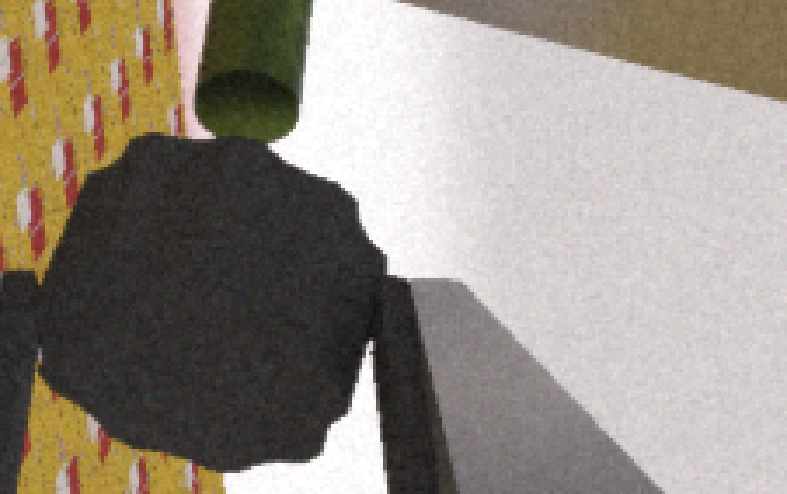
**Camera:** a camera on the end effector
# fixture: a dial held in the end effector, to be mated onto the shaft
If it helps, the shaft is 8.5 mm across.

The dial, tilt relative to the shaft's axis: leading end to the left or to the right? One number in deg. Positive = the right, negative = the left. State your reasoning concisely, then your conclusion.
Leading end at (233, 237)
10 mm back along its center line: (196, 341)
If it were straight, that would be at (217, 342)
The difference has a component of 21.4 px to the left
At about 13.99 px/mm, that's 21.4 / 13.99 = 1.5 mm
Its back end leans asin(1.5 / 10) = 9° that way, so its leading end points to the right
Answer: +9
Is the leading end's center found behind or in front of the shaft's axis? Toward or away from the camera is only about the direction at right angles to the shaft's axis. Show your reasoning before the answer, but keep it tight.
Leading end at (233, 237), shaft at (246, 108)
Gap along the axis ≈ 12.0 mm
Pushed straight on, it lands at (249, 122)
Its miss has a component of 13.2 px away from the viewer
Scale that way ≈ 8.84 px/mm
Offset = 13.2 / 8.84 = 1.5 mm
Answer: Behind
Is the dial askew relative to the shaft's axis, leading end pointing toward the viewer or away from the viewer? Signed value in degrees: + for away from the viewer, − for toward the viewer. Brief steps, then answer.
Leading end at (233, 237)
10 mm back along its center line: (196, 341)
If it were straight, that would be at (217, 342)
The difference has a component of 3.6 px away from the viewer
At about 8.49 px/mm, that's 3.6 / 8.49 = 0.4 mm
Its back end leans asin(0.4 / 10) = 2° that way, so its leading end points toward the viewer
Answer: -2
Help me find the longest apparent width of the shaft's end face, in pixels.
109
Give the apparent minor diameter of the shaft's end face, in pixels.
75
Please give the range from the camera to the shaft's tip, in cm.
15.7 cm
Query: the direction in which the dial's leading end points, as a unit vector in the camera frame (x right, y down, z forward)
[0.27, -0.74, 0.62]
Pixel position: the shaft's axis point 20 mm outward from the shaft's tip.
(217, 307)
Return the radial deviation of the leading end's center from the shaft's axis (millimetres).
1.5
